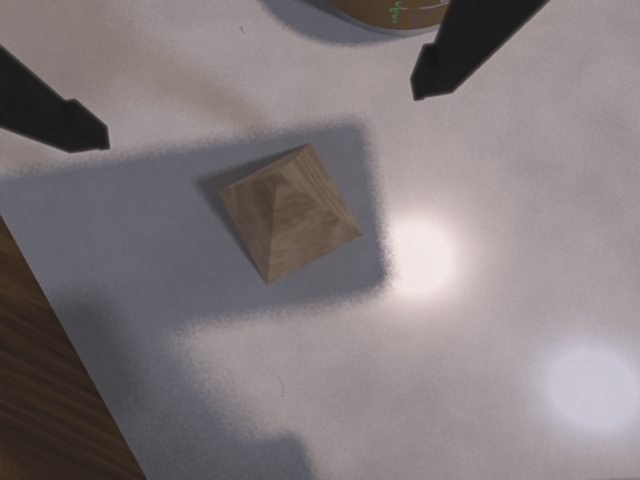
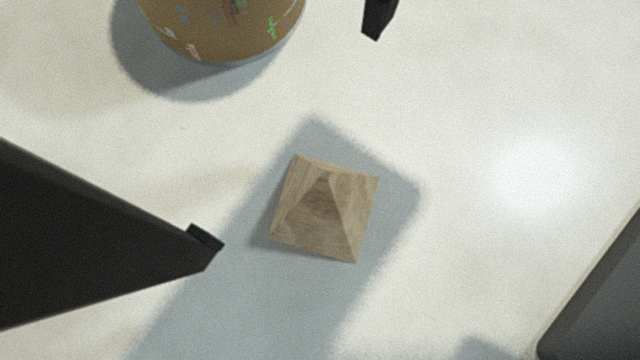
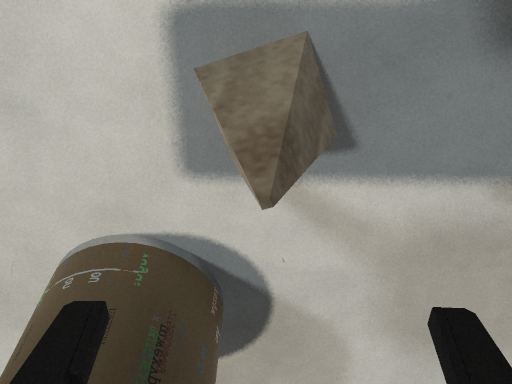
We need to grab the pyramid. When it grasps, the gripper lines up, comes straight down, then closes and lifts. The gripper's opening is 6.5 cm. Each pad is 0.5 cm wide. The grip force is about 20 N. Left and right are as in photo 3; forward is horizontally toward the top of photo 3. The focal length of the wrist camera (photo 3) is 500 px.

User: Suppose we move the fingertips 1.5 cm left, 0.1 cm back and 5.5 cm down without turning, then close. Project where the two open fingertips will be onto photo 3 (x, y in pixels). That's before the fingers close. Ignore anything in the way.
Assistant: [108, 169] and [328, 172]

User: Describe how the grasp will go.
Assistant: A finger catches its edge, and pushes it aside.

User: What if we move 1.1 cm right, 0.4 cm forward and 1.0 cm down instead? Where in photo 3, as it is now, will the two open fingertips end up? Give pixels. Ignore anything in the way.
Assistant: [169, 262] and [473, 267]
